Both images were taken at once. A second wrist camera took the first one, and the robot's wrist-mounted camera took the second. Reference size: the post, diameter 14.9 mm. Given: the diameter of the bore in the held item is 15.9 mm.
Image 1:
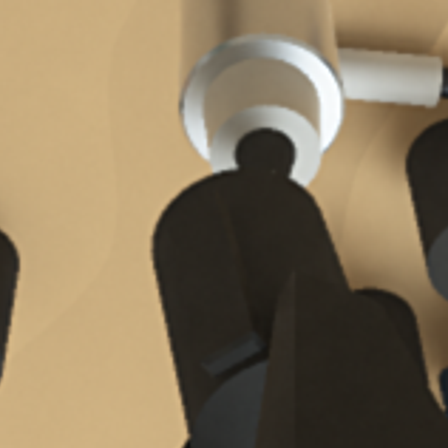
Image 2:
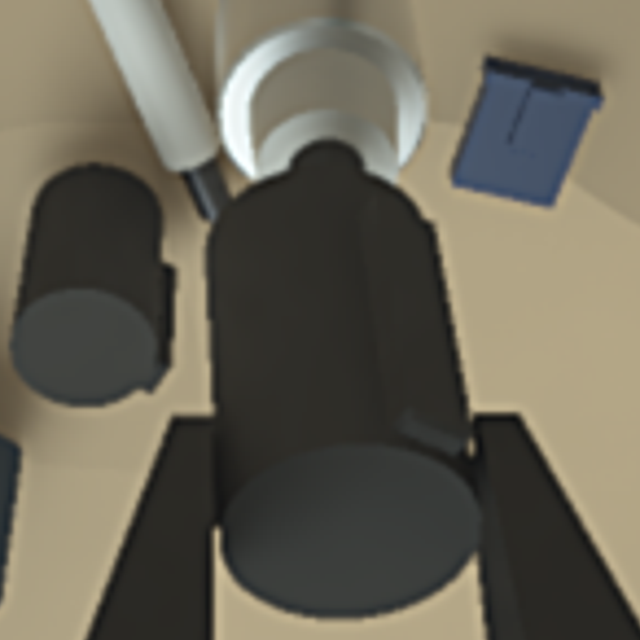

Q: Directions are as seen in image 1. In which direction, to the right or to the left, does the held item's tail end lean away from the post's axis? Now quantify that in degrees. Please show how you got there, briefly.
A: Leading end at (238, 240)
10 mm back along its center line: (253, 294)
If it were straight, that would be at (240, 294)
The difference has a component of 13.1 px to the right
At about 9.55 px/mm, that's 13.1 / 9.55 = 1.4 mm
Its tail end leans asin(1.4 / 10) = 8° that way, so its leading end points to the left
Final answer: 8 degrees right

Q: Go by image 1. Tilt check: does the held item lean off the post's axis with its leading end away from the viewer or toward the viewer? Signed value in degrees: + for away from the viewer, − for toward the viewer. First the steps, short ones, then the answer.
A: If it were straight, the held item would be seen about 34° from end-on
It's seen about 36° from end-on
Its tail end leans 36 - 34 = 2° away from the viewer, so its leading end points toward the viewer
Final answer: -2

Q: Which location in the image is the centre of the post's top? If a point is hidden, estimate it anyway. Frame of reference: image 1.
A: (267, 186)

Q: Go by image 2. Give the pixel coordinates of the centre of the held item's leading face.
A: (316, 251)

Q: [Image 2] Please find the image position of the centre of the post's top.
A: (329, 213)

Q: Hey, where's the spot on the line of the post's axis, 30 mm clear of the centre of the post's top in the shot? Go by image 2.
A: (343, 415)

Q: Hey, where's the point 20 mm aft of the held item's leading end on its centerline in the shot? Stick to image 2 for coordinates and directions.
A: (336, 418)

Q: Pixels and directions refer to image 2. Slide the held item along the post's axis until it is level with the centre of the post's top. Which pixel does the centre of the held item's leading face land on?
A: (312, 181)

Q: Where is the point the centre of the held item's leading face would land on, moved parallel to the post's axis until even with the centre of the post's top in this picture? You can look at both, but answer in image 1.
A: (235, 185)

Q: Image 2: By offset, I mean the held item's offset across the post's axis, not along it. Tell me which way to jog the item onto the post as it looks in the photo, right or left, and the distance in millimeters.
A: Right, 1.3 millimeters

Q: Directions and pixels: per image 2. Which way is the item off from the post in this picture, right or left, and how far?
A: Left, 1.3 mm

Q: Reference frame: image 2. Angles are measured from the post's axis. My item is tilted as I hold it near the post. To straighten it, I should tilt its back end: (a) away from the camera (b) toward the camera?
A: b

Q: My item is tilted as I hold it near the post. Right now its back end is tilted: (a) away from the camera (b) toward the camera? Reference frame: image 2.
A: a
